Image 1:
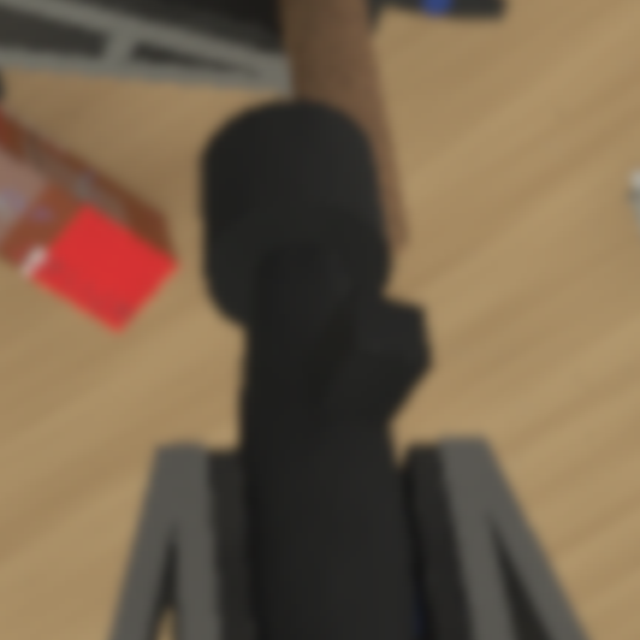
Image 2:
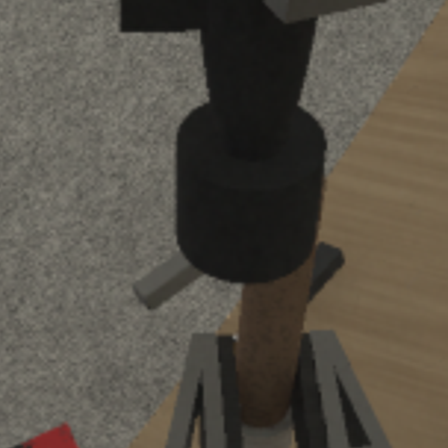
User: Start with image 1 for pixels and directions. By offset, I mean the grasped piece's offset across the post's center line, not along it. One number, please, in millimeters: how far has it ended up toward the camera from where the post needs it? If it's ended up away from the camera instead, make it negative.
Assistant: +9.5 mm
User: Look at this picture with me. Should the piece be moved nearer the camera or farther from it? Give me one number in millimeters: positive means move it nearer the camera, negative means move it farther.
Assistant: -9.5 mm
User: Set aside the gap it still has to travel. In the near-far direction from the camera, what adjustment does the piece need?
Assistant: Move it farther from the camera.
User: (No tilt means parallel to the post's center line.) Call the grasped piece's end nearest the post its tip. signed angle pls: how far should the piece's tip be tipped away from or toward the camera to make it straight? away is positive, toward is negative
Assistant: -2°
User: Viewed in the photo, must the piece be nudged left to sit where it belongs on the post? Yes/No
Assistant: No
